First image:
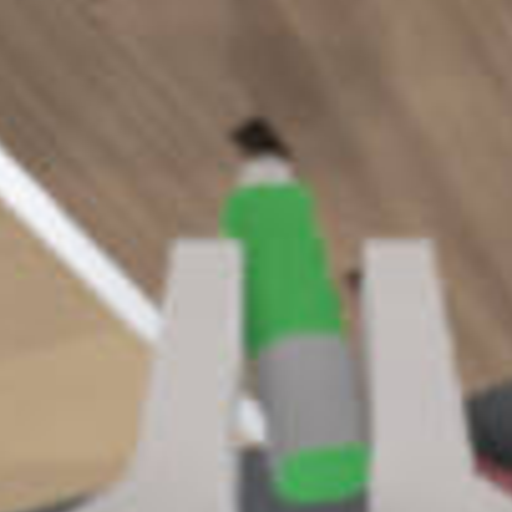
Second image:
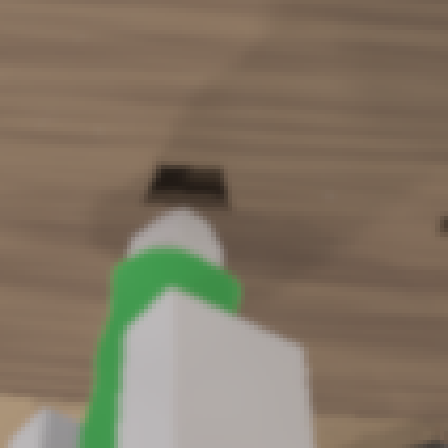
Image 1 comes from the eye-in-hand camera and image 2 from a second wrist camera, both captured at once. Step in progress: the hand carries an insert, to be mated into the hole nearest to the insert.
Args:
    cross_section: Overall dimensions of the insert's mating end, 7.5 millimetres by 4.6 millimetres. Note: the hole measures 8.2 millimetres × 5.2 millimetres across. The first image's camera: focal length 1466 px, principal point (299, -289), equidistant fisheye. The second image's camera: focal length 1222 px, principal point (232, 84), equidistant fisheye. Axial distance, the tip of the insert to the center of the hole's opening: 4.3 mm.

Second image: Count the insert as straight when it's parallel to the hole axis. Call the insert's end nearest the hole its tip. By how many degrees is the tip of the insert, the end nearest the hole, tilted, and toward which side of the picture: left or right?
6° to the right
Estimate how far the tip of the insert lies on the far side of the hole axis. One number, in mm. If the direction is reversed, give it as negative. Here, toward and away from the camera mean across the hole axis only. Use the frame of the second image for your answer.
0.0
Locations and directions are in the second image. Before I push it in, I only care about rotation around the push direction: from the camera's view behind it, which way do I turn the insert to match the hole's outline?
Counterclockwise
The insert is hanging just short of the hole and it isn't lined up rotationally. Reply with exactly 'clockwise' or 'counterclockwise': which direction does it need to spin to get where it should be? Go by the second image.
counterclockwise
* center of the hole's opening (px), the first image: (257, 144)
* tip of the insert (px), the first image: (256, 170)
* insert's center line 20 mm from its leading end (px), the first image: (288, 311)
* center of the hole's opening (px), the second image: (188, 186)
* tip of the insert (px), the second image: (187, 221)
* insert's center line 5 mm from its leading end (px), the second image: (179, 268)
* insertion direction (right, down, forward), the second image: [0.00, -0.63, 0.78]
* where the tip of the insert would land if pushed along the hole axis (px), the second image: (188, 187)
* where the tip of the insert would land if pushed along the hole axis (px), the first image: (257, 143)
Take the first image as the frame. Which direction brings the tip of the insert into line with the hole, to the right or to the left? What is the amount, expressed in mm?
0.0 mm
